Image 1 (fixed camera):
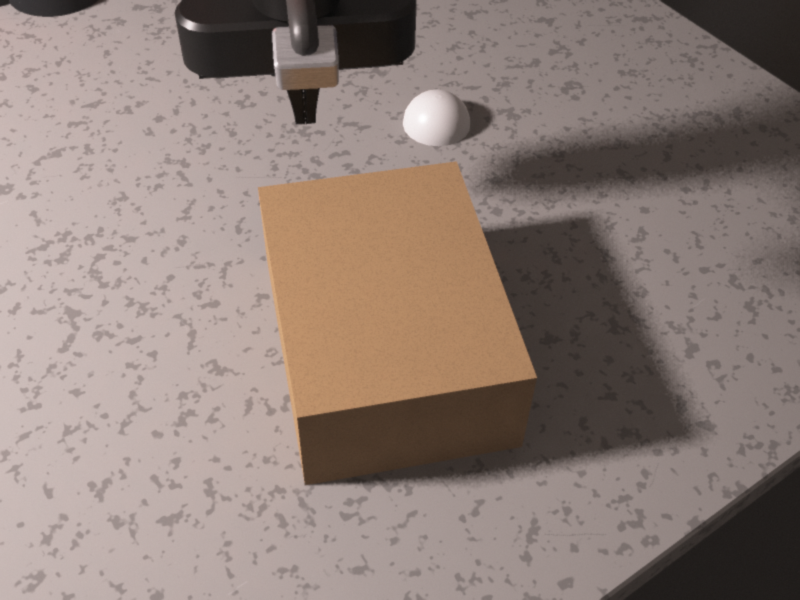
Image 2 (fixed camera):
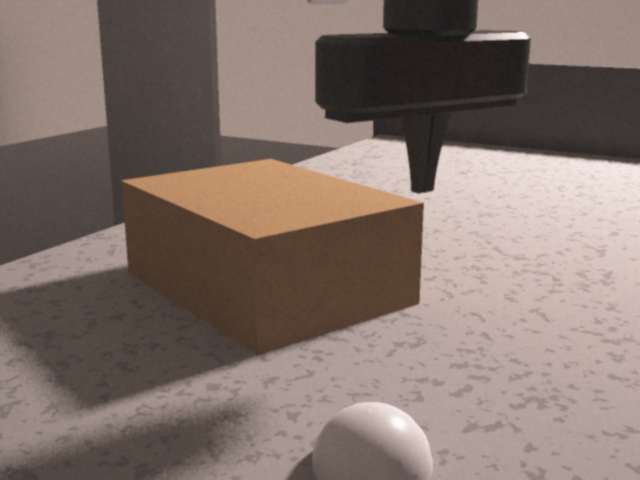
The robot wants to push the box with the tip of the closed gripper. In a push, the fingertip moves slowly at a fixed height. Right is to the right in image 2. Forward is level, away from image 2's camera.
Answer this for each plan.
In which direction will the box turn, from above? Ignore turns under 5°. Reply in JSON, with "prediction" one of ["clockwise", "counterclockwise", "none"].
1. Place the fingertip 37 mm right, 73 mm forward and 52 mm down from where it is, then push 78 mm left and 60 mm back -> {"prediction": "clockwise"}
